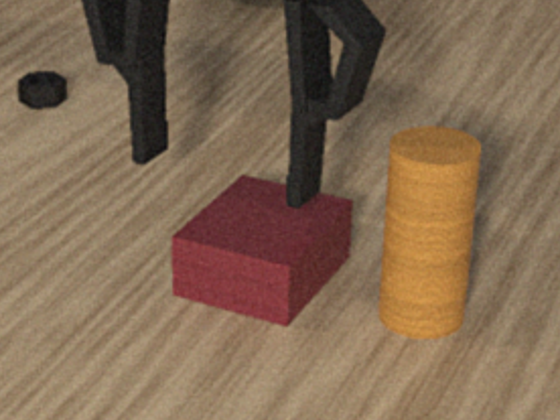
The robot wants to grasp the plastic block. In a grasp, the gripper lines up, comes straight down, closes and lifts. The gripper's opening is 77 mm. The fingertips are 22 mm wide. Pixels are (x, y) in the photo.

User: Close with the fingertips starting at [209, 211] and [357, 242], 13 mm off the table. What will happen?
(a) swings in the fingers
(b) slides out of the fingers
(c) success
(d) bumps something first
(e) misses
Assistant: c
